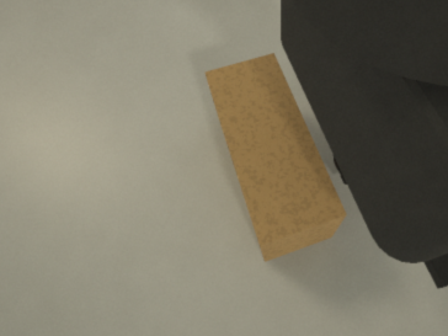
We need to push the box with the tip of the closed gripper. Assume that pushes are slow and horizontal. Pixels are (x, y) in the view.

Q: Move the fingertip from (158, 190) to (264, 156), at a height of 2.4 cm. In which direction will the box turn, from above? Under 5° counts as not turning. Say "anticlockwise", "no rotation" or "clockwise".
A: no rotation
